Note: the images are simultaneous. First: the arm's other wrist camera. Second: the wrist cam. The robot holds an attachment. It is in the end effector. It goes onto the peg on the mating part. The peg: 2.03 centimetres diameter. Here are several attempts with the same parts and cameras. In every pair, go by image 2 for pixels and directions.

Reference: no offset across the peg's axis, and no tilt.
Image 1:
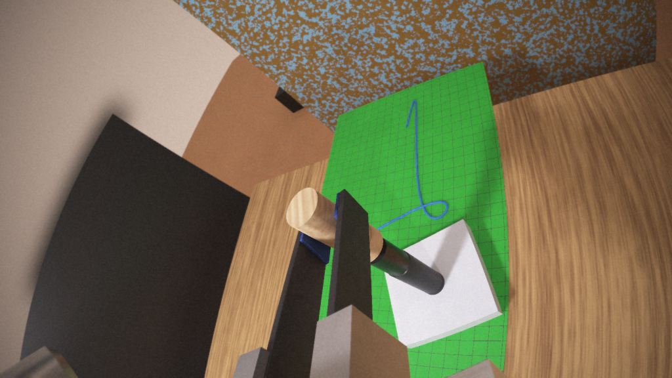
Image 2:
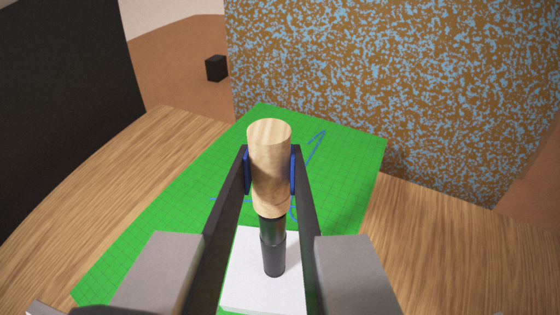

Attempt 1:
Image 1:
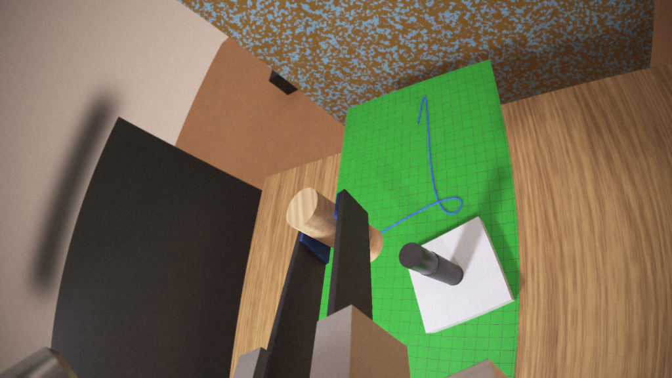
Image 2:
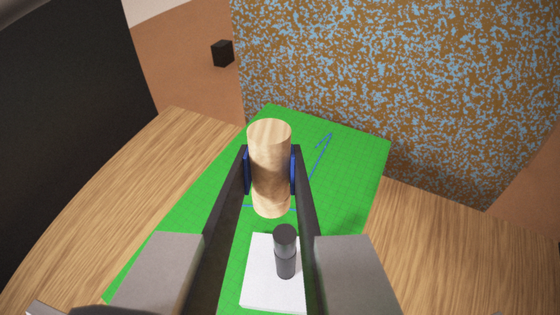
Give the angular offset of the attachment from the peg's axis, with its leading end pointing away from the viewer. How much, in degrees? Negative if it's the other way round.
-4.6
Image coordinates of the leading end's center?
(271, 203)
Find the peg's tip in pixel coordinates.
(284, 234)
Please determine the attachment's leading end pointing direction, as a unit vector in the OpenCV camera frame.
[0.00, 0.74, 0.68]
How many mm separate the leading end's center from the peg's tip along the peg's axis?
48.2 mm

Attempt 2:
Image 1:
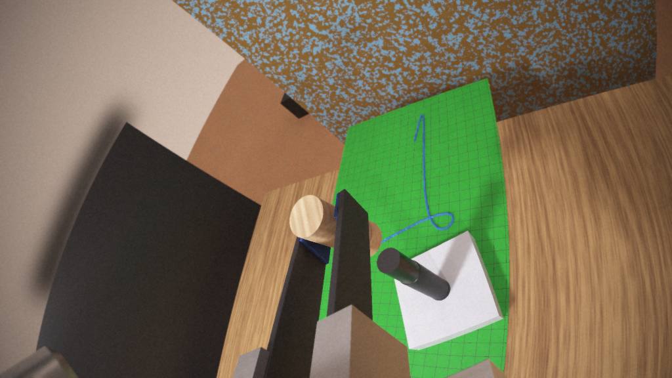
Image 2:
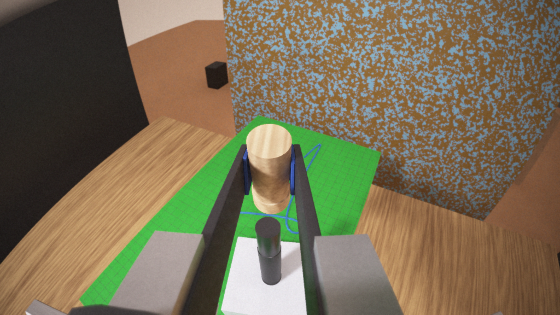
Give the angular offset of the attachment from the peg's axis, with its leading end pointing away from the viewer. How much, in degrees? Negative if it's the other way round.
11.4
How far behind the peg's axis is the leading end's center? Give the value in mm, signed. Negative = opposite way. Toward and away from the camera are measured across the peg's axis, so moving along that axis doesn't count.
1.7
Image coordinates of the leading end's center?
(271, 197)
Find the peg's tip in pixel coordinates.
(267, 227)
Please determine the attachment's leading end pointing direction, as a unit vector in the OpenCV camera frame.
[-0.01, 0.60, 0.80]
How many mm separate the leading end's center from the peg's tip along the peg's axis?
34.1 mm

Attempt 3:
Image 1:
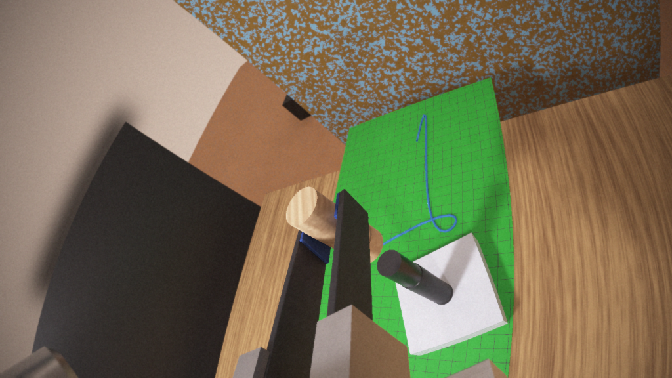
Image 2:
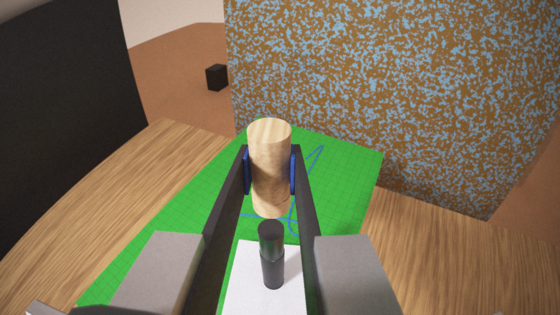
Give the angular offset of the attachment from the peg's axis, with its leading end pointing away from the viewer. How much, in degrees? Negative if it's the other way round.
0.5
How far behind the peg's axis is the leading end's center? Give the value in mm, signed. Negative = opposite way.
1.7
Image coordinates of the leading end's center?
(271, 203)
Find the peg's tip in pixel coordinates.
(270, 229)
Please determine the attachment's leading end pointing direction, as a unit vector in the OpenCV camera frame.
[0.00, 0.75, 0.66]
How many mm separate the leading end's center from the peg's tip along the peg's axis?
28.4 mm

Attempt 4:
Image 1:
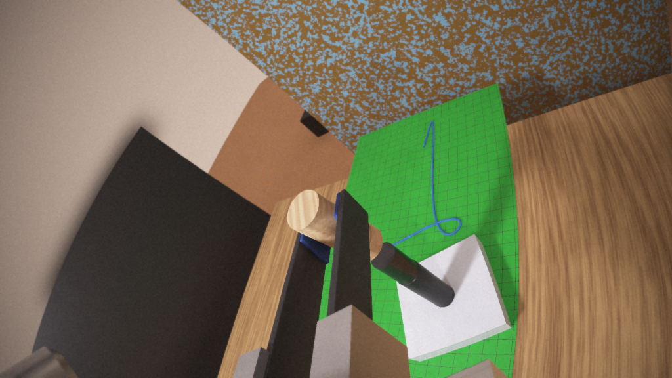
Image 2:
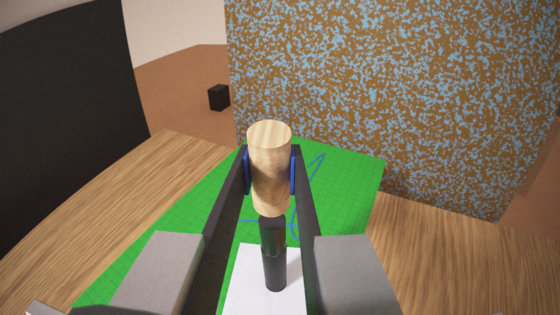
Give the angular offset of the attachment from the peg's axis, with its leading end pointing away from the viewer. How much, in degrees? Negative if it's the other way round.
9.5
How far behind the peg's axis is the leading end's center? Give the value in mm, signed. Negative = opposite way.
-0.3
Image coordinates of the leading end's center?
(271, 201)
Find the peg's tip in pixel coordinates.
(272, 219)
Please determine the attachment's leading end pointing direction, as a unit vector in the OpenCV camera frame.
[0.00, 0.70, 0.71]
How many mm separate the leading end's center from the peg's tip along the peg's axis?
19.2 mm

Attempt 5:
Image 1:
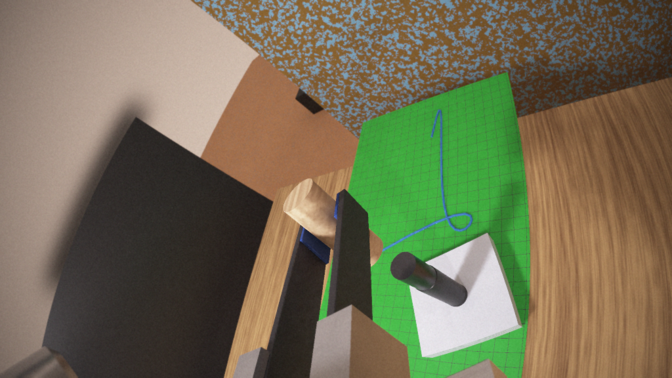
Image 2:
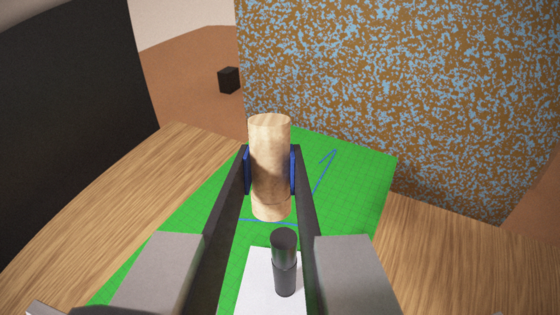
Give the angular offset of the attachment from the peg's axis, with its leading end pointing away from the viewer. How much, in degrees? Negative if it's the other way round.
-13.1
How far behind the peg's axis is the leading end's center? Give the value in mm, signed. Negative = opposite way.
2.7
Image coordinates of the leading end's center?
(271, 209)
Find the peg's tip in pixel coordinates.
(283, 238)
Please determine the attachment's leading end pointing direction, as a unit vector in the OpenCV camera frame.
[0.01, 0.89, 0.45]
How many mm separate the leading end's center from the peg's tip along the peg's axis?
31.4 mm
